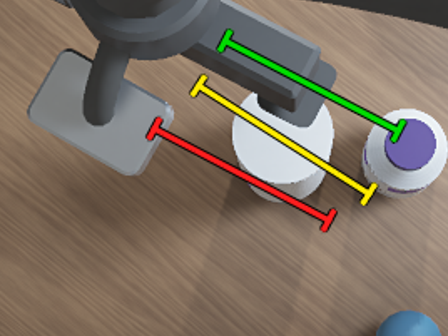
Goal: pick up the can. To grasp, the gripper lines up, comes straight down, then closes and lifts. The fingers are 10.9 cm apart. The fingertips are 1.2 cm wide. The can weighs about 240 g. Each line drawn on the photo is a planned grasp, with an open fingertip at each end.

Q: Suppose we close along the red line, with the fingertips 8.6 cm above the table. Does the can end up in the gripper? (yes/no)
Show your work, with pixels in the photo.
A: Open fingertips: (154, 128) and (328, 220)
Way in: clear.
The fingers overlap it by 4.8 cm from their tips.
They only catch its edge, so the first finger pushes it aside.
Answer: no
